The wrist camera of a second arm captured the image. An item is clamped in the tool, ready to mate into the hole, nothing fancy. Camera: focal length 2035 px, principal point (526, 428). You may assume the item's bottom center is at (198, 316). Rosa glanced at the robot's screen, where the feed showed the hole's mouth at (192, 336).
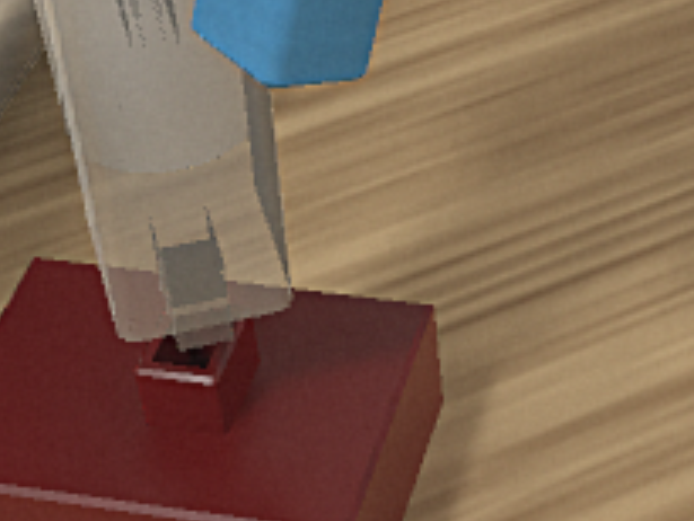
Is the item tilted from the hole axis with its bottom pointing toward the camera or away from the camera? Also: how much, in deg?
Away, 5°
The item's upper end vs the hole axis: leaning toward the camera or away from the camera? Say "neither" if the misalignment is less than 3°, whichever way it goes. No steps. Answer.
Toward
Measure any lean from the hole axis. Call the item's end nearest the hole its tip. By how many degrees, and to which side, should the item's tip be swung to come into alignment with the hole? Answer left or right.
2 degrees, right
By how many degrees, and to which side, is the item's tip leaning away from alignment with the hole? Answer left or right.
2 degrees, left
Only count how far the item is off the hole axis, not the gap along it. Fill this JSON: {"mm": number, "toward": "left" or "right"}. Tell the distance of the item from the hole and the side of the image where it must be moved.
{"mm": 0.8, "toward": "left"}
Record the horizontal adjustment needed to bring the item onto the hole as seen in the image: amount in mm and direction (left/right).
0.8 mm left
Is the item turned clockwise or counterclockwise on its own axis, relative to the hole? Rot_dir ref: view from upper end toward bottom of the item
Counterclockwise
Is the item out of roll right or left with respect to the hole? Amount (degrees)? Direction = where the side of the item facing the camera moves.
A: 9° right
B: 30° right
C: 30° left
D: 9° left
B
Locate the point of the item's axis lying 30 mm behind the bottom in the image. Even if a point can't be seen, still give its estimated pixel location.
(154, 32)
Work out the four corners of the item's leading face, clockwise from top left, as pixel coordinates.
(162, 294), (216, 282), (234, 340), (179, 352)
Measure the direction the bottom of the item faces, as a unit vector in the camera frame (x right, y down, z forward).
[-0.02, 0.64, 0.77]
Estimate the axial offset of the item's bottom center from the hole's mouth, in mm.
3.9 mm
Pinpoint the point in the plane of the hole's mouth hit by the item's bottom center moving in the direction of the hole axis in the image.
(205, 350)
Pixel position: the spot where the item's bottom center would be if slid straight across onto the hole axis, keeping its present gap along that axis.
(185, 302)
